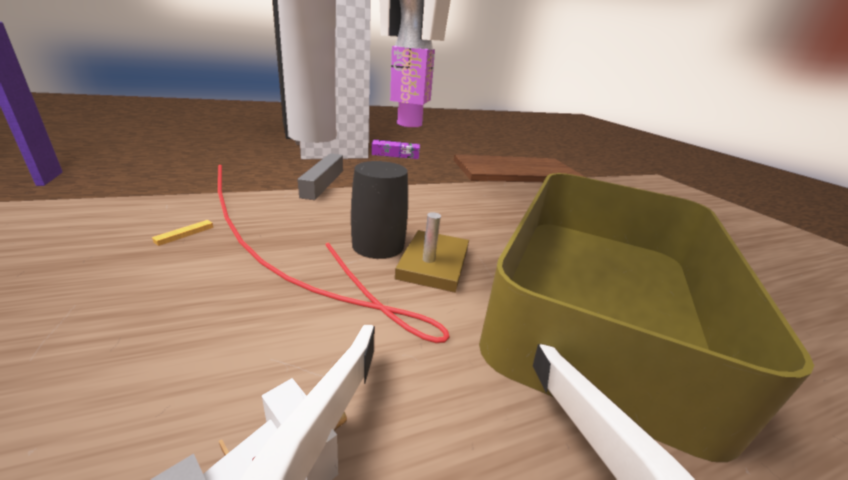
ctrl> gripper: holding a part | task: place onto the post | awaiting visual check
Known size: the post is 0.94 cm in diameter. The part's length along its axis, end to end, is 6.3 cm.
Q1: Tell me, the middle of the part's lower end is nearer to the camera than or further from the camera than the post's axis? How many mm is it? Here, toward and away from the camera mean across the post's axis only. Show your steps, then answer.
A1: Bottom at (409, 124), post at (434, 215)
Gap along the axis ≈ 62.0 mm
Pushed straight on, it lands at (402, 222)
Its miss has a component of 9.8 px nearer to the camera
Scale that way ≈ 0.64 px/mm
Offset = 9.8 / 0.64 = 15.3 mm
So: 15.3 mm nearer

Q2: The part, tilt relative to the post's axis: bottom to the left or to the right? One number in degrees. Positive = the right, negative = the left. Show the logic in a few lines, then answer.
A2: Bottom at (409, 124)
50 mm back along its center line: (415, 22)
If it were straight, that would be at (417, 22)
The difference has a component of 1.5 px to the left
At about 2.0 px/mm, that's 1.5 / 2.0 = 0.8 mm
Its top leans asin(0.8 / 50) = 1° that way, so its bottom points to the right
So: 1

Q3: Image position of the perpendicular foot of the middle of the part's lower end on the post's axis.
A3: (445, 122)
